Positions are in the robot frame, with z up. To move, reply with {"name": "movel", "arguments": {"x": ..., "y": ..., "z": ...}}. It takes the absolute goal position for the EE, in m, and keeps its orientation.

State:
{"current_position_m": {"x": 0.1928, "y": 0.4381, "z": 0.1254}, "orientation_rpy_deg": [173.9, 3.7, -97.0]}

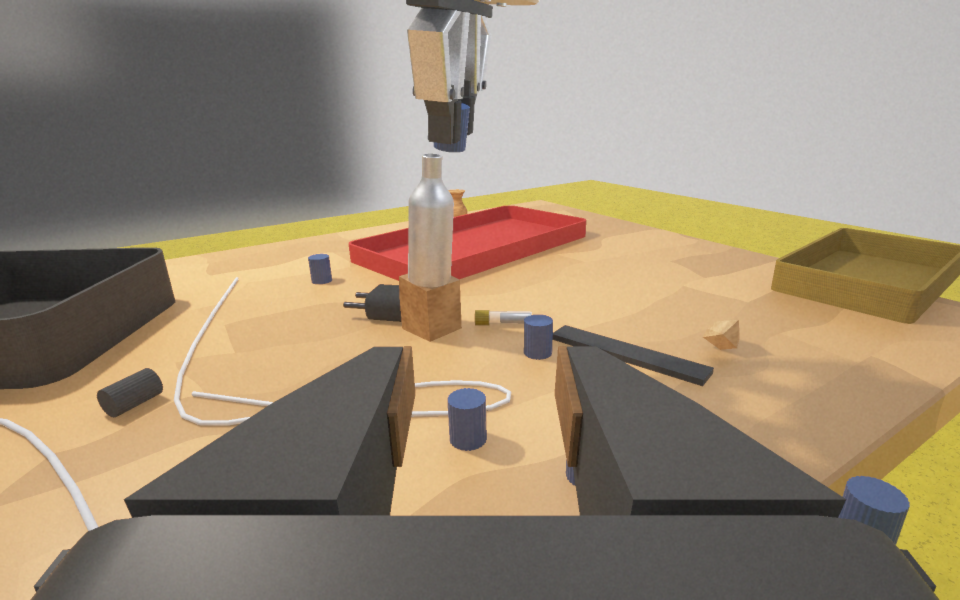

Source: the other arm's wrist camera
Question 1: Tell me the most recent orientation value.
[173.9, 3.7, -97.0]
